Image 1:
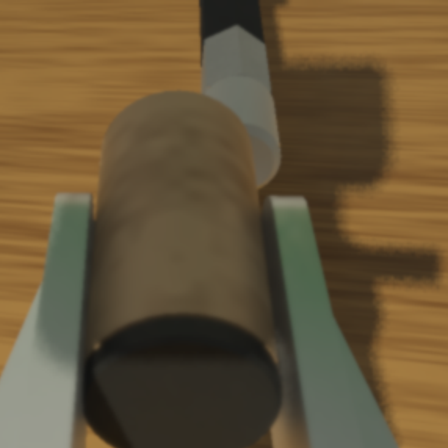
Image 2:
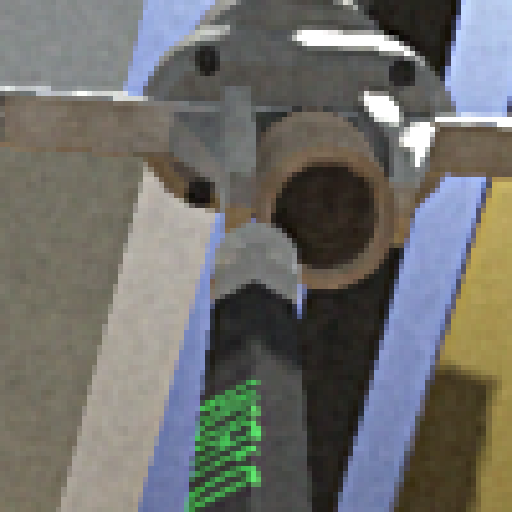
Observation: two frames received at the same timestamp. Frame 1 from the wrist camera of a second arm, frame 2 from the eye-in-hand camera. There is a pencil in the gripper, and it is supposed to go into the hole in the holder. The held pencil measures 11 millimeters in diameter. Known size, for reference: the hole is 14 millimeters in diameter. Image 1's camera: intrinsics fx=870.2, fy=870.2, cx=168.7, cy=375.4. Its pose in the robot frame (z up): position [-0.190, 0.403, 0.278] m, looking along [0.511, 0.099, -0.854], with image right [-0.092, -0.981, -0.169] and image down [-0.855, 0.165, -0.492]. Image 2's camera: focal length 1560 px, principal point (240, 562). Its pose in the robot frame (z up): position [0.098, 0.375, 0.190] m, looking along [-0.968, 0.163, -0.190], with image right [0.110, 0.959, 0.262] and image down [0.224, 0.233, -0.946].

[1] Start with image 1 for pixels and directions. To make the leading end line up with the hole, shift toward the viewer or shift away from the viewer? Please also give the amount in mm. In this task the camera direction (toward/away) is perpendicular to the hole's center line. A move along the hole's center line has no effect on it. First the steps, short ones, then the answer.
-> Leading end at (240, 163), hole at (176, 159)
Gap along the axis ≈ 6.9 mm
Pushed straight in, it lands at (243, 194)
Its miss has a component of 40.1 px away from the viewer
Scale that way ≈ 6.5 px/mm
Offset = 40.1 / 6.5 = 6.2 mm
=> 6.2 mm toward
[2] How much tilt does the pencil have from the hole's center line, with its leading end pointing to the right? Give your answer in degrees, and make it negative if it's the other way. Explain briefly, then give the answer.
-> Leading end at (240, 163)
30 mm back along its center line: (232, 57)
If it were straight, that would be at (229, 52)
The difference has a component of 2.9 px to the right
At about 6.32 px/mm, that's 2.9 / 6.32 = 0.5 mm
Its back end leans asin(0.5 / 30) = 1° that way, so its leading end points to the left
=> -1
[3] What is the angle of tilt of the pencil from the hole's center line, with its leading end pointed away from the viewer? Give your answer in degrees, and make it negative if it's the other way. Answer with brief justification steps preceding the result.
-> Leading end at (240, 163)
30 mm back along its center line: (232, 57)
If it were straight, that would be at (229, 52)
The difference has a component of 5.2 px away from the viewer
At about 5.89 px/mm, that's 5.2 / 5.89 = 0.9 mm
Its back end leans asin(0.9 / 30) = 2° that way, so its leading end points toward the viewer
=> -2
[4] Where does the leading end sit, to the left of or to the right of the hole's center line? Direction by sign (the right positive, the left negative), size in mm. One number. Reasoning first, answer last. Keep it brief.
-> Leading end at (240, 163), hole at (176, 159)
Gap along the axis ≈ 6.9 mm
Pushed straight in, it lands at (243, 194)
Its miss has a component of 65.1 px to the right
Scale that way ≈ 7.82 px/mm
Offset = 65.1 / 7.82 = 8.3 mm
=> 8.3
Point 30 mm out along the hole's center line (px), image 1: (174, 41)
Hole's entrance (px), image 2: (325, 218)
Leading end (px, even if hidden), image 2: (255, 263)
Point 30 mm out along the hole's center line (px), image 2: (339, 267)
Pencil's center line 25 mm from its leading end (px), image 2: (254, 315)
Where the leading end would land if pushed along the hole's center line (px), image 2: (254, 252)
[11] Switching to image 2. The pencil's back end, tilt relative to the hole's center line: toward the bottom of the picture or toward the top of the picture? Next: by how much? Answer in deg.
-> 2 deg down
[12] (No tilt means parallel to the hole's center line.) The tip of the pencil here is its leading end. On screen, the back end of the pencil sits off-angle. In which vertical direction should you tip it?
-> Up
